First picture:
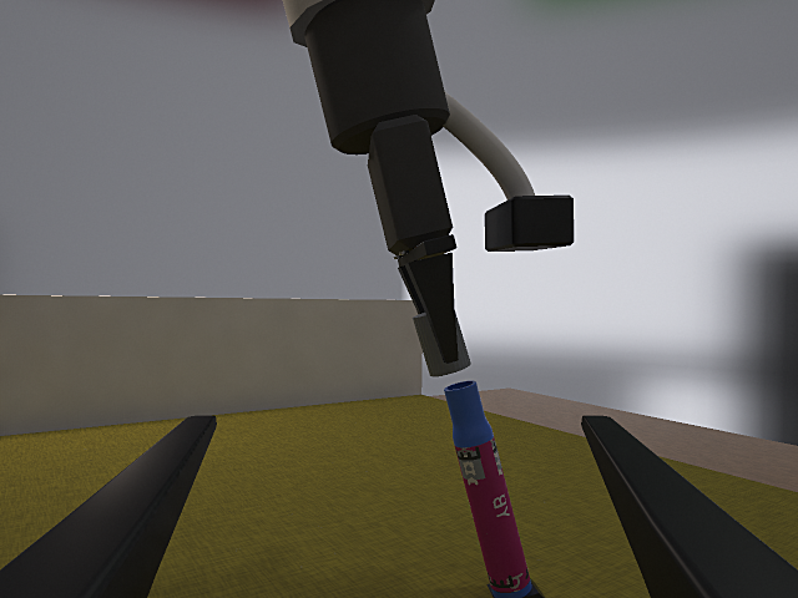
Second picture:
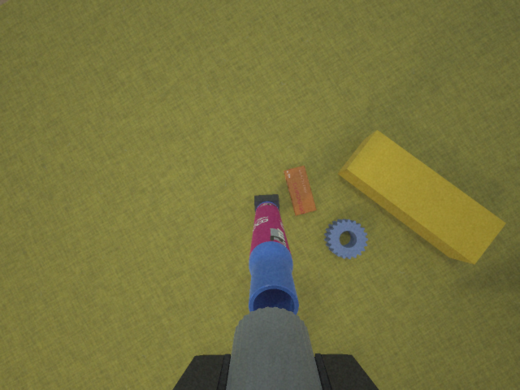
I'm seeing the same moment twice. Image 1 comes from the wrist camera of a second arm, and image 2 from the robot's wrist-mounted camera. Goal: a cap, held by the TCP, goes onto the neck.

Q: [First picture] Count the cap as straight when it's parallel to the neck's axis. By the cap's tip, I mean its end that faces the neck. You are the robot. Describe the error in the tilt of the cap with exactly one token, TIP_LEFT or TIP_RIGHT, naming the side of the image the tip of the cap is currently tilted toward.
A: TIP_RIGHT
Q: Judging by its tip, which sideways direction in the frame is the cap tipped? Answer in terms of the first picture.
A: Right
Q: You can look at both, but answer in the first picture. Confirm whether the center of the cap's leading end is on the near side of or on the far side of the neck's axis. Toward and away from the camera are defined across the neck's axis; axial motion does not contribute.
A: Far side
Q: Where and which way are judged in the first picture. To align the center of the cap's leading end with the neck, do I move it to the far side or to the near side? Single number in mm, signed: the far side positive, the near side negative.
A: -0.9
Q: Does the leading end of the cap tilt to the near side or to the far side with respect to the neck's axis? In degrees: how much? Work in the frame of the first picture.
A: 1° to the far side
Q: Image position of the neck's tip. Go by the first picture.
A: [459, 385]
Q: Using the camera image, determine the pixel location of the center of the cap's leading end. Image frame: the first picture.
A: [450, 369]
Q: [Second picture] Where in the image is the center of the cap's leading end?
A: [271, 337]
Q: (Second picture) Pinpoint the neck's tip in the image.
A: [273, 306]
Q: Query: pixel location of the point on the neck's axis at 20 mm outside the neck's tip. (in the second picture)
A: [278, 371]
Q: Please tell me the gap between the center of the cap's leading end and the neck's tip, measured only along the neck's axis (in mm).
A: 8.8
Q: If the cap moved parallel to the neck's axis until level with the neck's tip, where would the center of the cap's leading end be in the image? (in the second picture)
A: [270, 313]
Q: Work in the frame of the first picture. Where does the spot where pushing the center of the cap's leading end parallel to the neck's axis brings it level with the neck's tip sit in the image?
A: [454, 386]
